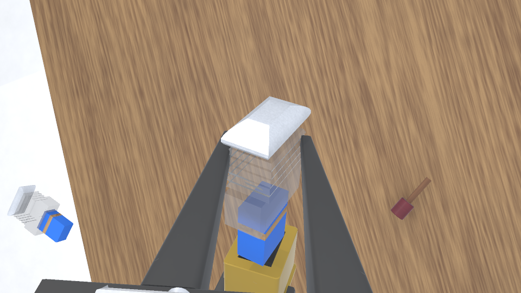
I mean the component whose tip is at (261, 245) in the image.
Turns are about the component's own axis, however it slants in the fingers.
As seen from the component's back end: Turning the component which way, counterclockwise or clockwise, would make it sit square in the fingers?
counterclockwise
